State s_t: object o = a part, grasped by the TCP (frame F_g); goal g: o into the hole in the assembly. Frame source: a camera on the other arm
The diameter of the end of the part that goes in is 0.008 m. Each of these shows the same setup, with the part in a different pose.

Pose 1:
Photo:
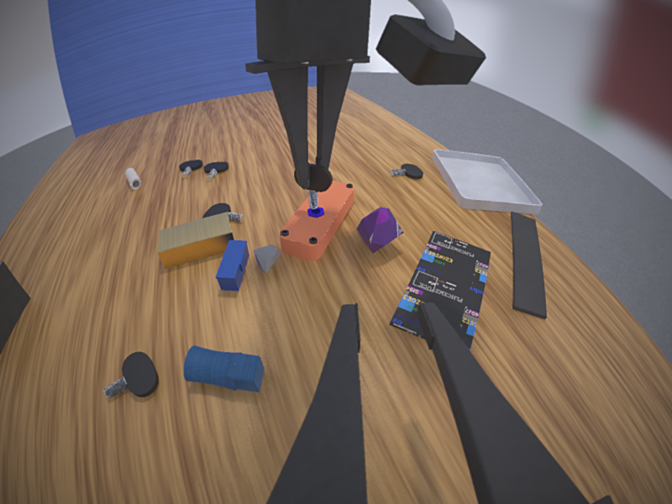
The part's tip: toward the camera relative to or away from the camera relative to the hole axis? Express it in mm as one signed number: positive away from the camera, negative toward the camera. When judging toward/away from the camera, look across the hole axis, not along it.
3.1
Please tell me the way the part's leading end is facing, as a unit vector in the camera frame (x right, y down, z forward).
[-0.04, 0.74, 0.67]

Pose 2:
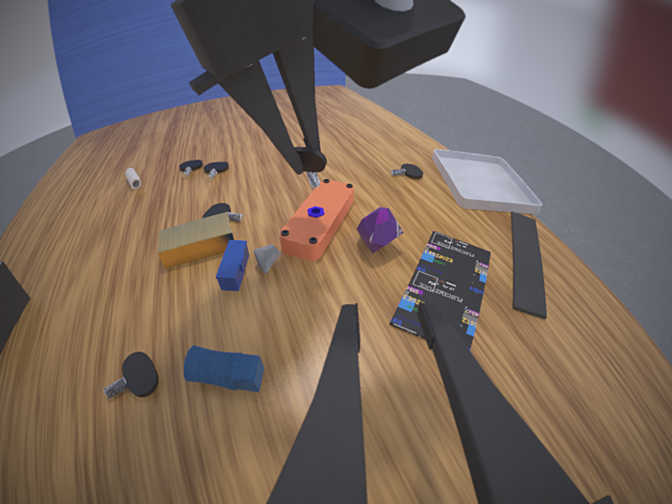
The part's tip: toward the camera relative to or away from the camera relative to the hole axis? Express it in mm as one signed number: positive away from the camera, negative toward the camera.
3.9
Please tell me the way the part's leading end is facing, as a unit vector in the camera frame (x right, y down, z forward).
[0.19, 0.50, 0.85]
